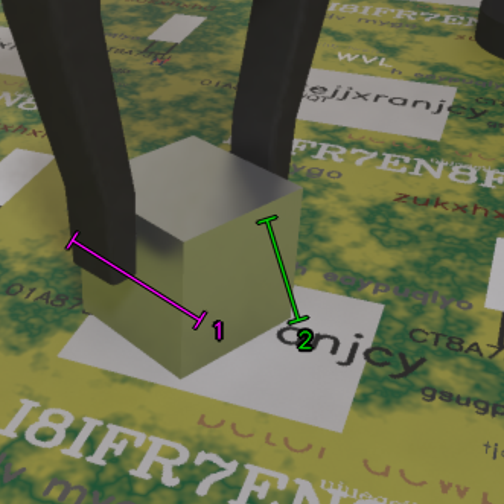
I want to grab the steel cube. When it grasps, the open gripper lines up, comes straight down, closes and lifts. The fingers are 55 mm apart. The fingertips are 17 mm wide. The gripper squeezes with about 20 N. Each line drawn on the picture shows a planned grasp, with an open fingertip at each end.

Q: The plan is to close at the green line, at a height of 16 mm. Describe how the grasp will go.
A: It slips out as the fingers close.
